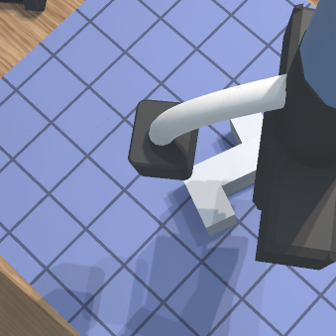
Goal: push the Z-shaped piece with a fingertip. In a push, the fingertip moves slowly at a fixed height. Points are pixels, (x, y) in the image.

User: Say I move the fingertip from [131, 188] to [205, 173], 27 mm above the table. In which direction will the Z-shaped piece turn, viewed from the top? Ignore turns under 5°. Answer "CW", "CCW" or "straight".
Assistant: straight
